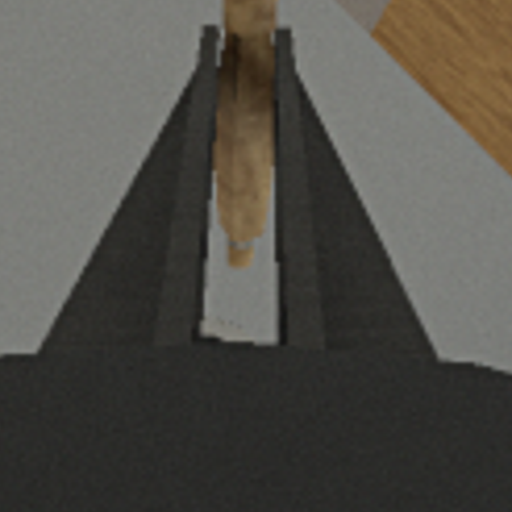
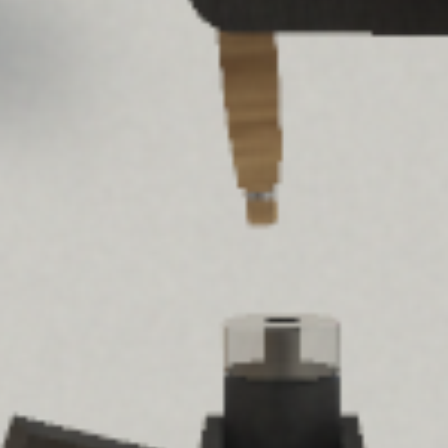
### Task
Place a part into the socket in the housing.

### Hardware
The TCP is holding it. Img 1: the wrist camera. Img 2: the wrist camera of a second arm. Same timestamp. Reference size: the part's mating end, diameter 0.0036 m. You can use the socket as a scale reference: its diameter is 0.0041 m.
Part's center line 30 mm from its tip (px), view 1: (248, 54)
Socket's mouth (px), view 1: (211, 343)

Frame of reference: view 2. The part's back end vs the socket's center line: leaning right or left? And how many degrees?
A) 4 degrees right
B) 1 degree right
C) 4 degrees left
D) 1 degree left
C

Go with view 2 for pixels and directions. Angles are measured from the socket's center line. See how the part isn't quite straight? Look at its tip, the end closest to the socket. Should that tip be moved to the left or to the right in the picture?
Left

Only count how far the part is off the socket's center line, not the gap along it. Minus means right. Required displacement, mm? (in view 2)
-2.2 mm

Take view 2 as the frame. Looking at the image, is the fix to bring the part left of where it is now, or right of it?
The fix is to bring it right.
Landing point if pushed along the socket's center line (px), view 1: (220, 333)
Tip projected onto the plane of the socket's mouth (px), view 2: (263, 317)
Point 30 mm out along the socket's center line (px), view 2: (281, 58)
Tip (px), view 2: (262, 222)

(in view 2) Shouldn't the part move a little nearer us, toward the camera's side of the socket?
Yes

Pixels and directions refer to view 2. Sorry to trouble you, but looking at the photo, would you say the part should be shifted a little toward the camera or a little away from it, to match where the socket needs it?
toward
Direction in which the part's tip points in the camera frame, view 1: [-0.05, 0.95, 0.31]

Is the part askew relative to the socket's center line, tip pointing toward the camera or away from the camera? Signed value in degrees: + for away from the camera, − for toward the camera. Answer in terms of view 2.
10

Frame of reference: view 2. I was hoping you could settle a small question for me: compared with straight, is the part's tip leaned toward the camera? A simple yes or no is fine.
No
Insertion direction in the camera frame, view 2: [0.00, 0.98, 0.17]
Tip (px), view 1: (239, 262)
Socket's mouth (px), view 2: (281, 320)
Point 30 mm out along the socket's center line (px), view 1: (263, 145)
